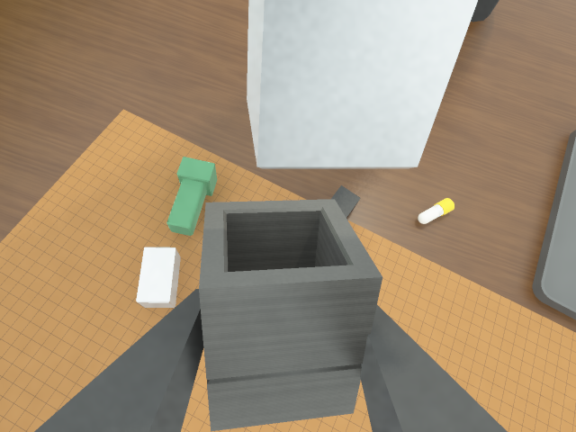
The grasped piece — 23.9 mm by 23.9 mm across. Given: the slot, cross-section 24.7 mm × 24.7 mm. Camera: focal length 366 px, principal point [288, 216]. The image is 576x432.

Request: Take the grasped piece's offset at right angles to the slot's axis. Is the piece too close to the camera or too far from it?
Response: Too close
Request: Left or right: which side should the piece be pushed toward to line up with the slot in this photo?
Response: left
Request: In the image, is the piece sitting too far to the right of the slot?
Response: Yes
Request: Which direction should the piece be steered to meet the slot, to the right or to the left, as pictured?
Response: It should be steered to the left.
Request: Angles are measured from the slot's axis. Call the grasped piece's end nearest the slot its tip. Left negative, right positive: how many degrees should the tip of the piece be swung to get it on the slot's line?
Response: 3°
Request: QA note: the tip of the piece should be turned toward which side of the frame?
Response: Right
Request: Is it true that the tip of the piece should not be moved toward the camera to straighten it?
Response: No
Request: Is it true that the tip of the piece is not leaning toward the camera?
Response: Yes
